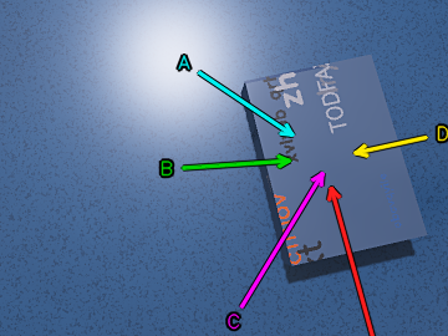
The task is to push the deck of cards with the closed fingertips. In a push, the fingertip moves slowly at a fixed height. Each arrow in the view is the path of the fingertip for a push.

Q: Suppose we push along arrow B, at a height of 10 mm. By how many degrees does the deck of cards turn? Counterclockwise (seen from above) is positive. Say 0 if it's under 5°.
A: 0
